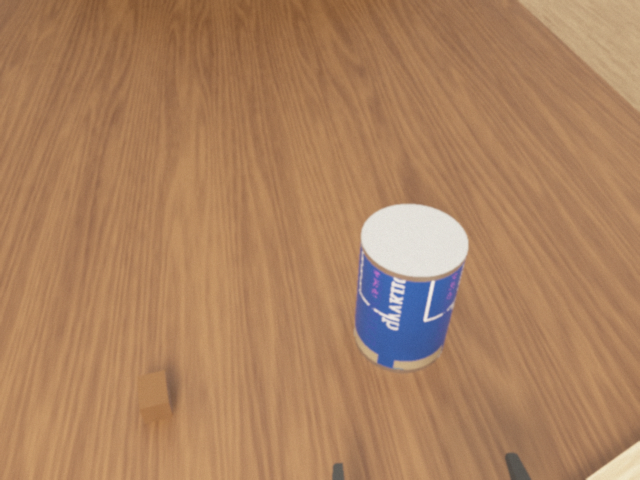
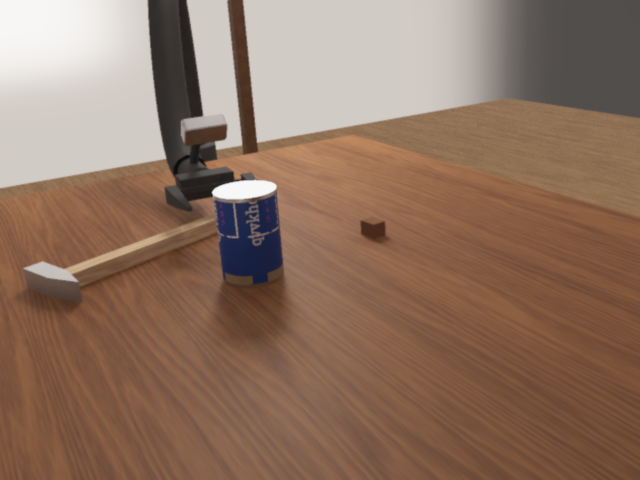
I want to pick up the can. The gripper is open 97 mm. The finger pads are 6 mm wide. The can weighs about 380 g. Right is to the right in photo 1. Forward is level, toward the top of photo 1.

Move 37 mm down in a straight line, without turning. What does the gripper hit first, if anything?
The hammer
